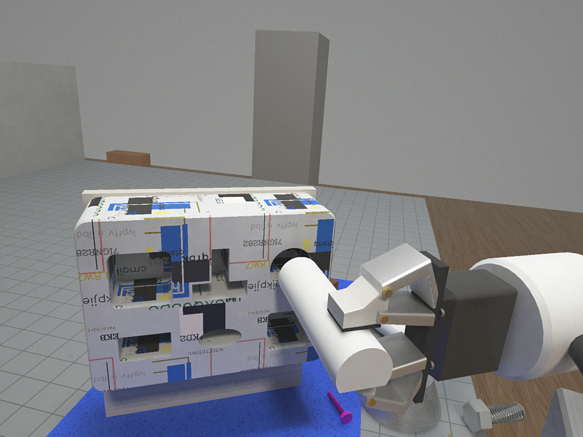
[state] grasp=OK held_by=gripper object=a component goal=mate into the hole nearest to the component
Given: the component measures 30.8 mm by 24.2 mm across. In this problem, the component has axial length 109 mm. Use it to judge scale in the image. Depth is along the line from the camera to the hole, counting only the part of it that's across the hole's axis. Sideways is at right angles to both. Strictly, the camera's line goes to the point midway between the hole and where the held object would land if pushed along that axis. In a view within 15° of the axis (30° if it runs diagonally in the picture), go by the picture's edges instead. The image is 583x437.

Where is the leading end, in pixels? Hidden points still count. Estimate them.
(298, 276)
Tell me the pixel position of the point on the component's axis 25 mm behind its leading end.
(309, 292)
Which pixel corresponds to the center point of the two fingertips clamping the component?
(332, 340)
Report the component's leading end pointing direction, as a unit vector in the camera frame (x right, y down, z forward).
[-0.28, -0.32, 0.90]
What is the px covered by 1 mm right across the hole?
1.3
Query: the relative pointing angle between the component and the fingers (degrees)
90
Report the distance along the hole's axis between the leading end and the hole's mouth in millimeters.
13.2 mm
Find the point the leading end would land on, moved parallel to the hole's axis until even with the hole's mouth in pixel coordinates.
(293, 268)
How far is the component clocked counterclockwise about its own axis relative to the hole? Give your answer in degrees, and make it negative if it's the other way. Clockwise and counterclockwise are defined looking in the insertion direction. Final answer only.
0
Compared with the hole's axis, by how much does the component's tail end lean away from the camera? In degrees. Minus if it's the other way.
0
